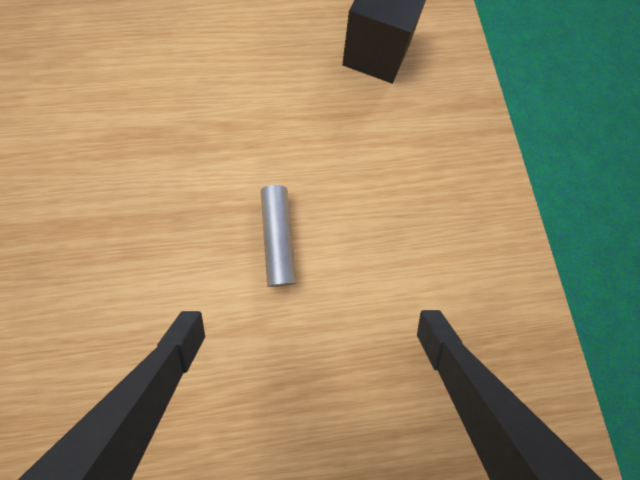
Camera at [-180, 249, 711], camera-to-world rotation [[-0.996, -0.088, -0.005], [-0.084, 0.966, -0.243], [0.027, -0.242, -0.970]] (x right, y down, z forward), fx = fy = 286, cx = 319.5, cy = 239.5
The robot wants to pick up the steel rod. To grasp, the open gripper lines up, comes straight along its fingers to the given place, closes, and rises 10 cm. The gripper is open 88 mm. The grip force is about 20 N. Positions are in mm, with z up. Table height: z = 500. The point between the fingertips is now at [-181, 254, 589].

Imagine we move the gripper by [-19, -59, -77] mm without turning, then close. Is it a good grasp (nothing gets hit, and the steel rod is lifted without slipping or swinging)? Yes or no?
No

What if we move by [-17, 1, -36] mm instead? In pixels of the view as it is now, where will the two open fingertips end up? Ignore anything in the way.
[260, 326] and [425, 325]

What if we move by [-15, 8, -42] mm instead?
[256, 339] and [417, 338]

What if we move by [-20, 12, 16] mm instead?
[240, 366] and [491, 364]

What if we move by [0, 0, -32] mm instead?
[226, 321] and [396, 320]
